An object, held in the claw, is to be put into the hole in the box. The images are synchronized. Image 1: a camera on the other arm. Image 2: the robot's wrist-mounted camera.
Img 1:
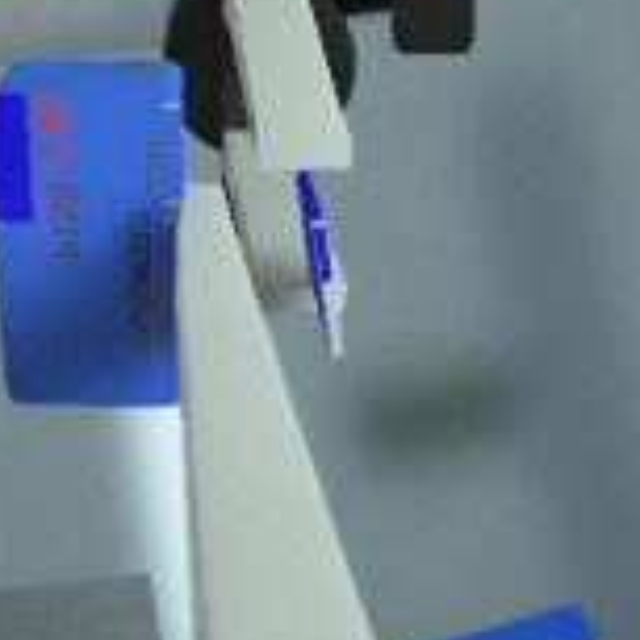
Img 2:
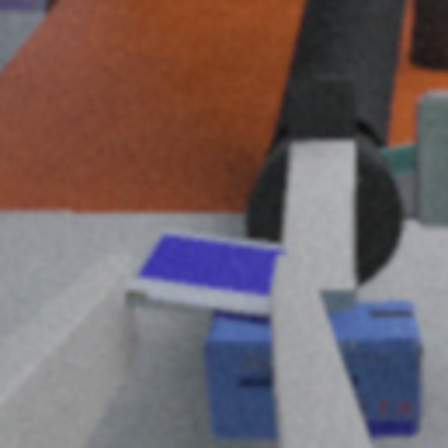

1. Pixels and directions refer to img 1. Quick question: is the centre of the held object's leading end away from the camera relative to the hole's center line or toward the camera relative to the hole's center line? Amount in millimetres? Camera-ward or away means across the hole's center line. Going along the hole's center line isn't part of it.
15.2 mm away

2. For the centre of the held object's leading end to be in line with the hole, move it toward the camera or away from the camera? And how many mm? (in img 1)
15.2 mm toward

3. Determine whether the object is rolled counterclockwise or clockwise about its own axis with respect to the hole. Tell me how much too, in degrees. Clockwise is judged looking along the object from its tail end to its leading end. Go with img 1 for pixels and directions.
9 degrees clockwise

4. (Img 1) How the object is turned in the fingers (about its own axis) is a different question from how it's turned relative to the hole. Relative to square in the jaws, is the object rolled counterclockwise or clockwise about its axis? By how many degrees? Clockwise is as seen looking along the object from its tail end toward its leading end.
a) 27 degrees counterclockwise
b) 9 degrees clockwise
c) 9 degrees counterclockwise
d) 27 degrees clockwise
b
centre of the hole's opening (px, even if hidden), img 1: [124, 222]
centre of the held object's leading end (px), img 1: [329, 293]
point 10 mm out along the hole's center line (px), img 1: [128, 198]
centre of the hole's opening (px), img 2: [298, 382]
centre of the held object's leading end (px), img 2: [225, 242]
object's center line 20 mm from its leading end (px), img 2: [210, 282]
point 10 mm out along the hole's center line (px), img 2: [296, 407]
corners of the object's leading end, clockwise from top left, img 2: [165, 229], [288, 246], [286, 256], [164, 239]
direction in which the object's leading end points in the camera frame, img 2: [0.00, -0.19, 0.98]
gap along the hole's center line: 0.1 mm
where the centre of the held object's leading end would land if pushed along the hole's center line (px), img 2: [226, 242]
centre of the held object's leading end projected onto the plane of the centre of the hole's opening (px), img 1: [329, 294]
